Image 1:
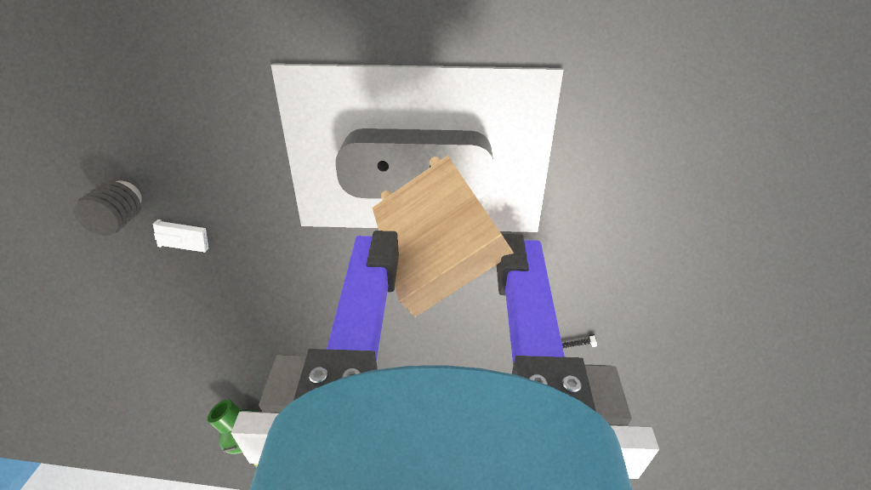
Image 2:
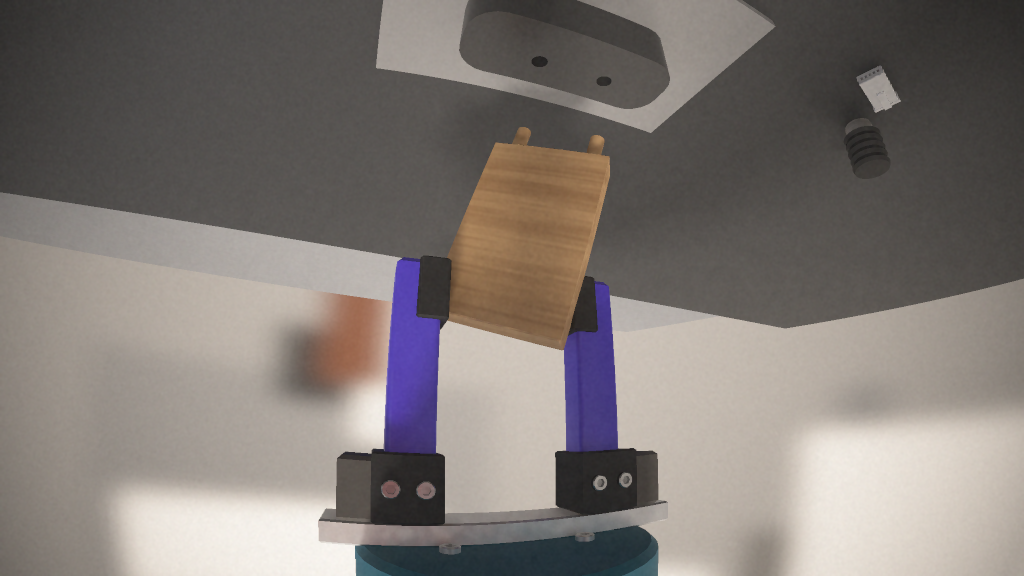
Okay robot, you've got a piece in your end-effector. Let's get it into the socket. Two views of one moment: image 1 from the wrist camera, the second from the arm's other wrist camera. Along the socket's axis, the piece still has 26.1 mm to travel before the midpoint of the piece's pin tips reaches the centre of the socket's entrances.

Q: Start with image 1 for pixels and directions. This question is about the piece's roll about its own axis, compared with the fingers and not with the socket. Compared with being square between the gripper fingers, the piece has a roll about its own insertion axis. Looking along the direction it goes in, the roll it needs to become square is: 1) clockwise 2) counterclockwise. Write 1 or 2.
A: 1
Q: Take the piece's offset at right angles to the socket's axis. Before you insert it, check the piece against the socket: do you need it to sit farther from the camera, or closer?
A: Farther
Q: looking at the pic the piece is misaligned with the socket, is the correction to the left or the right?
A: to the left
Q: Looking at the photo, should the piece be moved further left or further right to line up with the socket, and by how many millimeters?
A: Further left, 1.4 mm
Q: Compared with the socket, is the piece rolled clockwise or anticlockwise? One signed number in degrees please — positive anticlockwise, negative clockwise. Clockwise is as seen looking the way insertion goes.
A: 32
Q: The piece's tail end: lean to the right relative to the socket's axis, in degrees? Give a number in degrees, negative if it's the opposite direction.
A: 16
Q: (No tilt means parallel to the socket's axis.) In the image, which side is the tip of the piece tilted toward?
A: Left
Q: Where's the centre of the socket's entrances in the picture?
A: (409, 166)
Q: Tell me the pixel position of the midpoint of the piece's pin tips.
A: (410, 178)
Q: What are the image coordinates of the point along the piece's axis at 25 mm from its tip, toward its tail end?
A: (423, 205)
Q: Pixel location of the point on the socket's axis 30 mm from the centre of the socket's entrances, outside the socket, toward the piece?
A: (403, 195)
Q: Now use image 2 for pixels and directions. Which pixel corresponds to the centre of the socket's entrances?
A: (572, 71)
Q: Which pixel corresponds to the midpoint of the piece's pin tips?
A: (560, 134)
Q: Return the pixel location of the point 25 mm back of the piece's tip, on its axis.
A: (541, 190)
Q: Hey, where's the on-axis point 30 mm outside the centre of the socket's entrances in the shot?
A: (576, 135)
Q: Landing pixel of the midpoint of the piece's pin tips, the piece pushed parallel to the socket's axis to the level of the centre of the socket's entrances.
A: (558, 79)
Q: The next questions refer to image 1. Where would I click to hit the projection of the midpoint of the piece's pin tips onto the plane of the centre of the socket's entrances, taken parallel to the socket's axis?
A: (414, 154)
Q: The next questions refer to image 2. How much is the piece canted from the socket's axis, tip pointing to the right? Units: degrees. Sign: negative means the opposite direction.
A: 15
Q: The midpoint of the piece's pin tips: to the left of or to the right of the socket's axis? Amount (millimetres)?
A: 5.4 mm left
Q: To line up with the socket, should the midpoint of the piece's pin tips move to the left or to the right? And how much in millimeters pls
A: 5.4 mm right
